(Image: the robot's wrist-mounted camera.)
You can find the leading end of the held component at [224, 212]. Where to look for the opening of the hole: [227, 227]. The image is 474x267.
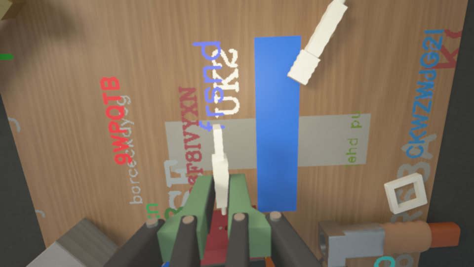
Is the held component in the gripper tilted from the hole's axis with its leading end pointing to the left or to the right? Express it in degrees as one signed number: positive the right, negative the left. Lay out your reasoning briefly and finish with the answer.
Leading end at [224, 212]
50 mm back along its center line: [217, 139]
If it were straight, that would be at [211, 138]
The difference has a component of 6.1 px to the right
At about 1.71 px/mm, that's 6.1 / 1.71 = 3.6 mm
Its back end leans asin(3.6 / 50) = 4° that way, so its leading end points to the left
=> -4
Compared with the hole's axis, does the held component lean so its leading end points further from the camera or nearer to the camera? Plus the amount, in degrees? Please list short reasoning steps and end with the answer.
If it were straight, the held component would be seen about 58° from end-on
It's seen about 53° from end-on
Its back end leans 58 - 53 = 5° nearer to the camera, so its leading end points further from the camera
=> 5° further
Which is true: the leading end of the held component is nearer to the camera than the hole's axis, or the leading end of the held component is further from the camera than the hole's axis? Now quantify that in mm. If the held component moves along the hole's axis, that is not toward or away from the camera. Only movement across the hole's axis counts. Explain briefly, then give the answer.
Leading end at [224, 212], hole at [227, 227]
Gap along the axis ≈ 9.4 mm
Pushed straight in, it lands at [226, 225]
Its miss has a component of 2.7 px further from the camera
Scale that way ≈ 0.94 px/mm
Offset = 2.7 / 0.94 = 2.9 mm
=> 2.9 mm further
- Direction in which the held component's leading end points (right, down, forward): [0.05, 0.95, 0.31]
